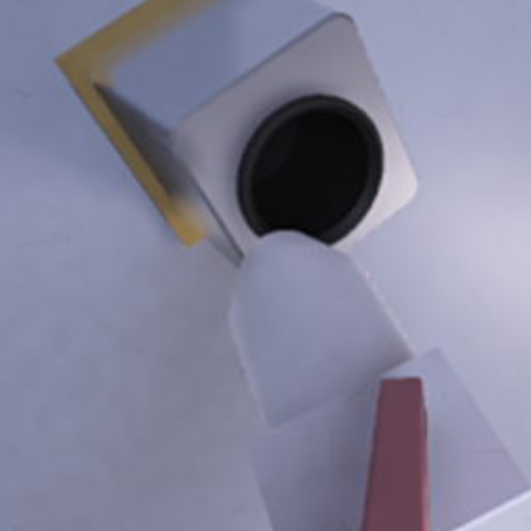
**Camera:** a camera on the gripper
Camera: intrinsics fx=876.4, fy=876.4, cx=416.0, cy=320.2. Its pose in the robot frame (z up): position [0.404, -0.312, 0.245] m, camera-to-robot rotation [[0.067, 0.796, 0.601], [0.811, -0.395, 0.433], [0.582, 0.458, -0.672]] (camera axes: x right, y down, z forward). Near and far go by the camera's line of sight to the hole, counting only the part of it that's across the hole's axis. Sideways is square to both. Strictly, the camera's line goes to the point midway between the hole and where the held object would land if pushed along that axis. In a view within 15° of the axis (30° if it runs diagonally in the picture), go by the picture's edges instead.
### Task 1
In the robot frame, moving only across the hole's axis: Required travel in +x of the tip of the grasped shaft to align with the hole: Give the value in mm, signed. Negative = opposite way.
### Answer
-1
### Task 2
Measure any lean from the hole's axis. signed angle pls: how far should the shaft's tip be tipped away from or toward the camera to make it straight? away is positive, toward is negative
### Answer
-9°
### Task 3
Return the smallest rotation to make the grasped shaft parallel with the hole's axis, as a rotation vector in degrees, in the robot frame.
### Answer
[-15, 0, 0]
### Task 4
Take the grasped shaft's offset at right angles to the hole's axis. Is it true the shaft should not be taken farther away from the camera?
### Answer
No
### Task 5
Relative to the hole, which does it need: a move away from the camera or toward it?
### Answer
away
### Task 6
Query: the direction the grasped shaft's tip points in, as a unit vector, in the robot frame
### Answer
[0.00, 0.25, -0.97]
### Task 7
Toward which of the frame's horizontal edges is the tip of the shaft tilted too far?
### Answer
Toward the top edge
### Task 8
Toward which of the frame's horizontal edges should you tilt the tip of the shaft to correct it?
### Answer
Toward the bottom edge
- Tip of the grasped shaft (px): x=281, y=266
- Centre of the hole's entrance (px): x=317, y=179
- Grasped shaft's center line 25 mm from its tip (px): x=312, y=329
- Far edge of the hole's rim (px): x=356, y=212
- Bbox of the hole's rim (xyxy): [256, 112, 373, 241]
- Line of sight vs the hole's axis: 37°
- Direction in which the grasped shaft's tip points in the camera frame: [-0.36, -0.55, 0.76]
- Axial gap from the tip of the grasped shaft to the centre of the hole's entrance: 29 mm
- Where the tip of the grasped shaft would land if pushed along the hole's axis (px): x=224, y=217
